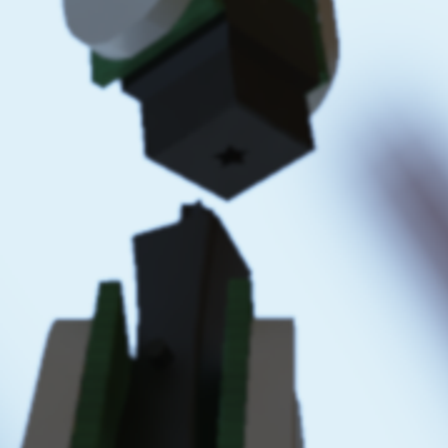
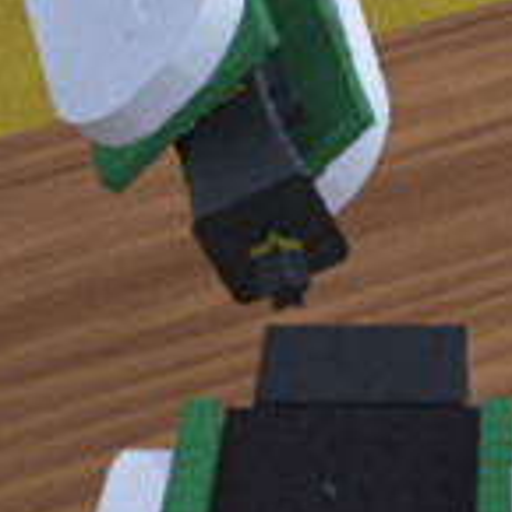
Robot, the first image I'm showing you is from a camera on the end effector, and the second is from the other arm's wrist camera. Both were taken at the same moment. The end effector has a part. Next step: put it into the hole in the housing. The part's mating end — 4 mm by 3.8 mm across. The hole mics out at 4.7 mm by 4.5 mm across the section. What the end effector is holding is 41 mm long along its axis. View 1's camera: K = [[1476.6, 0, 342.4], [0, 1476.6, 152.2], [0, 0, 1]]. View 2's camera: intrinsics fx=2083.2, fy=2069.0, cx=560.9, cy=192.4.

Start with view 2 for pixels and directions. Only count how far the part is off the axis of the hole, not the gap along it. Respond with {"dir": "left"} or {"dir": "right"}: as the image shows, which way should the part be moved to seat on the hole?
{"dir": "right"}
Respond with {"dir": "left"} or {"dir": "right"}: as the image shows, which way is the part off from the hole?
{"dir": "left"}
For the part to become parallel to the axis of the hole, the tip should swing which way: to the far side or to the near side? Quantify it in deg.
Far side, 6°
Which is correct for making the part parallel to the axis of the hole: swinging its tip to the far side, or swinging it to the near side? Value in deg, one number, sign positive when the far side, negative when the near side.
+6
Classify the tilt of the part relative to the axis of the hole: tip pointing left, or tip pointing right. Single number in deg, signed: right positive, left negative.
+16
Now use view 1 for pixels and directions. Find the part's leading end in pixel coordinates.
[196, 209]
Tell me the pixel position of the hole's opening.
[231, 156]
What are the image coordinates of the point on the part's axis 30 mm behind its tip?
[176, 418]
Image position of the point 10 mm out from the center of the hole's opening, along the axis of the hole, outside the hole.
[240, 226]
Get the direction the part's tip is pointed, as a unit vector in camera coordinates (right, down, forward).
[-0.01, -0.64, 0.77]
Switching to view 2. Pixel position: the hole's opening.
[372, 391]
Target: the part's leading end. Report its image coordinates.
[288, 295]
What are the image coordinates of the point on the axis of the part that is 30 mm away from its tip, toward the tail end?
[229, 98]
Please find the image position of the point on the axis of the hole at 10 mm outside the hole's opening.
[380, 303]
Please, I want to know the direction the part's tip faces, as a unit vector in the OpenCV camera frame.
[0.28, 0.56, -0.78]
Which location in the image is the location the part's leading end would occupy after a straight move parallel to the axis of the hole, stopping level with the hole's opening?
[273, 389]
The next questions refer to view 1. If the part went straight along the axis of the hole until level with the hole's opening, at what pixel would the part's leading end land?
[188, 132]
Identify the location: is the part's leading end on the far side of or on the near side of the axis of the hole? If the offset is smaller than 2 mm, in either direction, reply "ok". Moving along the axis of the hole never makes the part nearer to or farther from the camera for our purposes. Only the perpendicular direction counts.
Near side
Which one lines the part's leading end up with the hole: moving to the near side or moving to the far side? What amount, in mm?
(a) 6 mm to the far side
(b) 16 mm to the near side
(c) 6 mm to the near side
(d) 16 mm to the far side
a
